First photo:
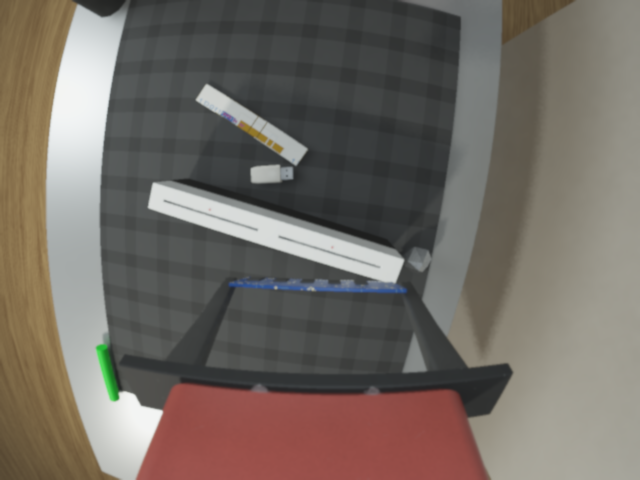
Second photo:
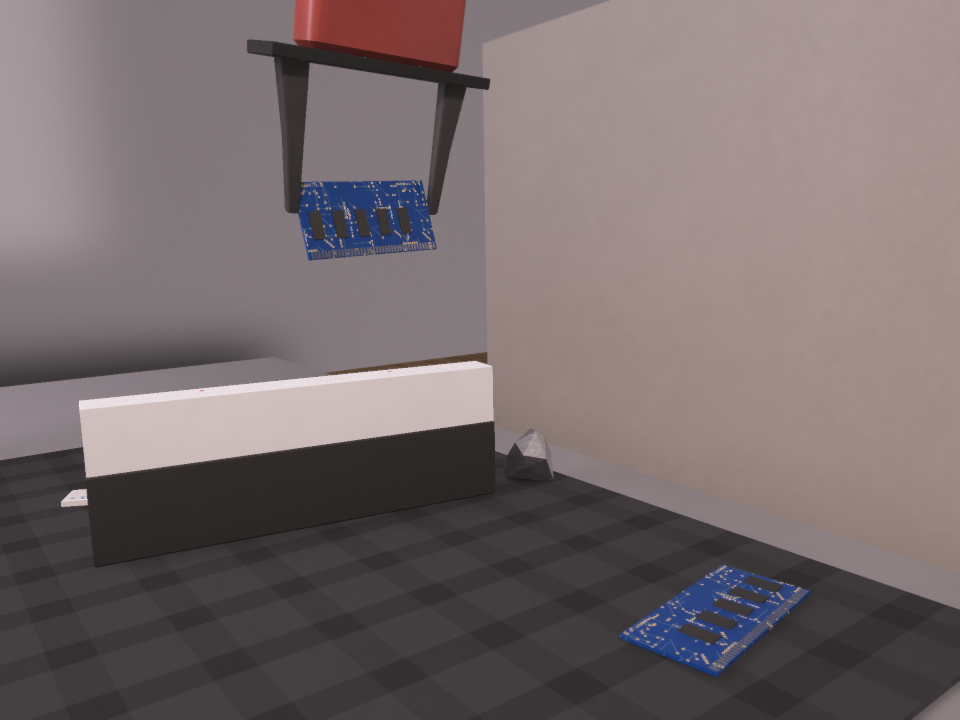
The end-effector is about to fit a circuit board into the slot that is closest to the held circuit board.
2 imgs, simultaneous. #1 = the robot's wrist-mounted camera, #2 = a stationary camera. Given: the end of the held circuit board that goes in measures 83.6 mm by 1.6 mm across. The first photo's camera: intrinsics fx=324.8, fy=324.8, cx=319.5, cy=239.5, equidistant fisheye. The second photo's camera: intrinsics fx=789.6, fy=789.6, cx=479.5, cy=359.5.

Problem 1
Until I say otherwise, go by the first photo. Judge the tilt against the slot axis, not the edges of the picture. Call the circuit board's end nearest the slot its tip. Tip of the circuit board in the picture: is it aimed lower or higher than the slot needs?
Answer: lower
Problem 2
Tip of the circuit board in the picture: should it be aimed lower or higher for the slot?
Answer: higher
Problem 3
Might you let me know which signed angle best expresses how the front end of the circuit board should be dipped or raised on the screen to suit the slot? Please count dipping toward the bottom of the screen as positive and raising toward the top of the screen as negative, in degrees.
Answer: -14°
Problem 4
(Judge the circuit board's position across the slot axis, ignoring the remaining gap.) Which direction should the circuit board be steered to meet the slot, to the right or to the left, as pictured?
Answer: It should be steered to the right.
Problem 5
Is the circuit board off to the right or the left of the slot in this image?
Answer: The left
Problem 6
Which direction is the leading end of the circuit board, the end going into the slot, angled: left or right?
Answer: right
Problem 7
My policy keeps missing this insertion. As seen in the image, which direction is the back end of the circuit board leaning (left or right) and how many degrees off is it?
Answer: Left, 2 degrees
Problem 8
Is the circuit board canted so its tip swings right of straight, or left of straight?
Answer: Right
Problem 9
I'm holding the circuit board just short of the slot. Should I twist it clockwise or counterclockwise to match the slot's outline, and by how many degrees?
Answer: Clockwise, 16 degrees.
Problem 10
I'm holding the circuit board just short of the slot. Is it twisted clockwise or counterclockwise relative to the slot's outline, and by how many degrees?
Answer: Counterclockwise, 16 degrees.
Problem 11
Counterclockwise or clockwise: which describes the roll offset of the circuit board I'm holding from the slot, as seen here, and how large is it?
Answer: Counterclockwise, 16°.
